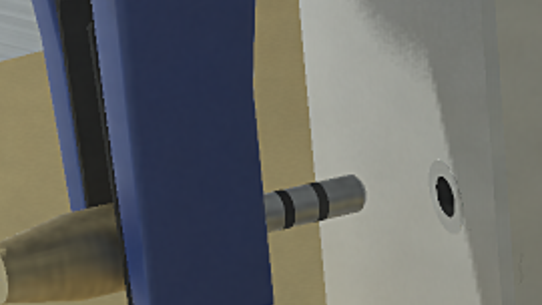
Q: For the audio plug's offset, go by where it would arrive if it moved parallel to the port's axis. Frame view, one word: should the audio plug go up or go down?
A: down
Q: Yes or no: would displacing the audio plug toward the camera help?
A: No
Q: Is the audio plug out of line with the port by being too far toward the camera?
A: Yes
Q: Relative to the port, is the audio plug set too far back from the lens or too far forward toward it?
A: Too far forward toward the lens, 1.2 mm.
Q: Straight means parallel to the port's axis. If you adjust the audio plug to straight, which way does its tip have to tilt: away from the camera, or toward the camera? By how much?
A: Toward the camera, 7 degrees
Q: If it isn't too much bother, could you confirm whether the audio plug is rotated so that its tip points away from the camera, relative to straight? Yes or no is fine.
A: Yes
